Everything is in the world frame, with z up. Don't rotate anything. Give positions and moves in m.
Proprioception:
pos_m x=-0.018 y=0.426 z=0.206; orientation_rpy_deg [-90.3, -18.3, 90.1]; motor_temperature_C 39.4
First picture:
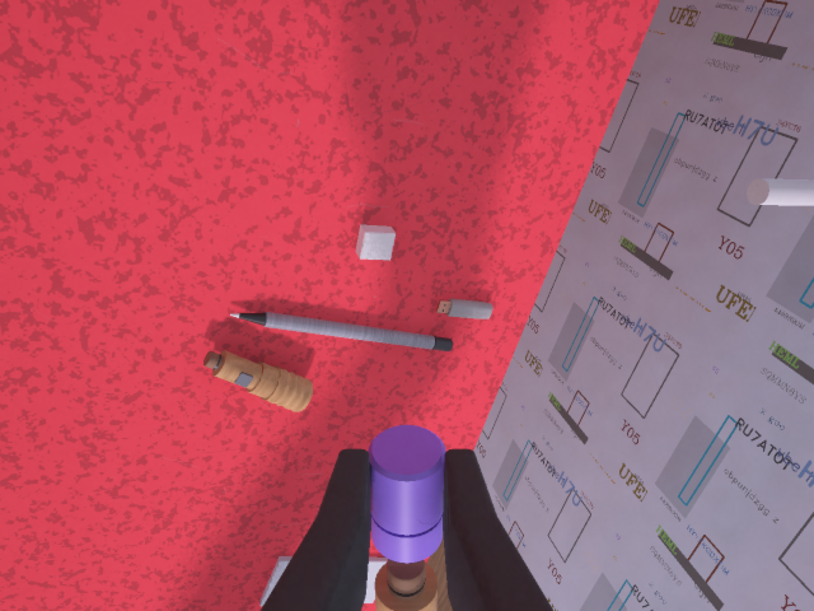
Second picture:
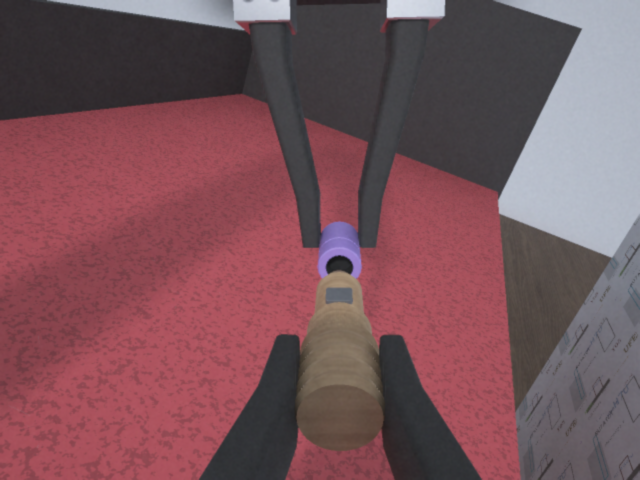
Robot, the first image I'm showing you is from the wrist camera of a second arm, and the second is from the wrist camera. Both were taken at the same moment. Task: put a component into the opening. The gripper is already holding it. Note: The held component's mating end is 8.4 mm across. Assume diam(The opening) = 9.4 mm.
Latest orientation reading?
[-90.3, -18.3, 90.1]

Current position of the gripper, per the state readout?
x=-0.018 y=0.426 z=0.206
